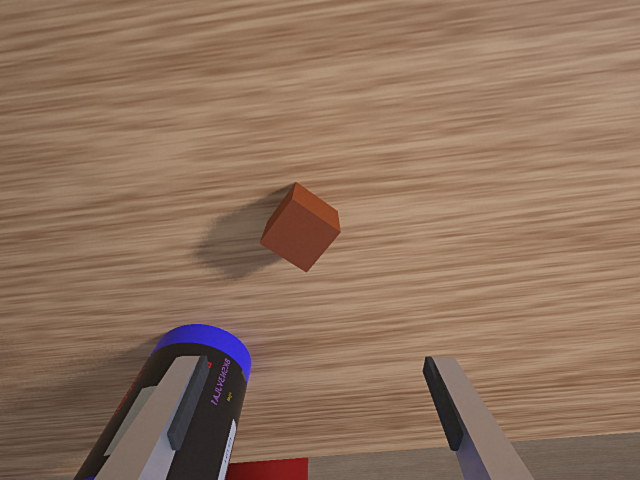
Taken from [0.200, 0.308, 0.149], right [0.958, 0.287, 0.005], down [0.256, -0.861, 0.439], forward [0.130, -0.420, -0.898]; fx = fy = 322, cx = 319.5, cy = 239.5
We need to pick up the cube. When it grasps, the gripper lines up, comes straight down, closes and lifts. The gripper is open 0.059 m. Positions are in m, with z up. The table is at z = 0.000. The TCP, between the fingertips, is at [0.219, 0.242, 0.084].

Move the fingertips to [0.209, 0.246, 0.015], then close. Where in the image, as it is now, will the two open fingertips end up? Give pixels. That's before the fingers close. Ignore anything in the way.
[233, 233] and [362, 234]

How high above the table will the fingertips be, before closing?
0.015 m

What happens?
It's held firmly, and lifts cleanly.

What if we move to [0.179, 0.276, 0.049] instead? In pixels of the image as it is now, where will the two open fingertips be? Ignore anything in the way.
[129, 169] and [318, 171]

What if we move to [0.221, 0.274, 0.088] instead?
[231, 274] and [494, 275]

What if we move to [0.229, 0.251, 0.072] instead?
[257, 315] and [453, 316]

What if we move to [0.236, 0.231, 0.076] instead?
[265, 375] and [449, 376]

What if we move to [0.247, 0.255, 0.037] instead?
[318, 261] and [464, 262]

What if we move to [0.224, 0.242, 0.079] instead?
[230, 349] and [431, 350]

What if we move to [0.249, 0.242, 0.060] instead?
[313, 326] and [480, 327]

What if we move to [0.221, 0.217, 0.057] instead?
[226, 353] and [378, 353]
